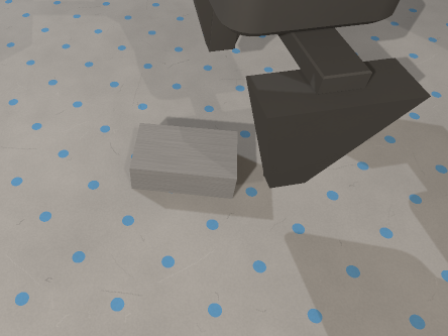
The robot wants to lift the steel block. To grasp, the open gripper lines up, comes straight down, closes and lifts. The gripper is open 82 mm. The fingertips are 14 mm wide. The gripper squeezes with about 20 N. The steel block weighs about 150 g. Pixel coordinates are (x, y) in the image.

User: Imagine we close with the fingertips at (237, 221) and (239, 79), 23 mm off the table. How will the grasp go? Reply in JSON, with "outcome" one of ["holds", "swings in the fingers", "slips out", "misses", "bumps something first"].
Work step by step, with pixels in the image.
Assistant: Way in: clear.
Between the pads: nothing. They close 8 mm short of it.
Answer: {"outcome": "misses"}
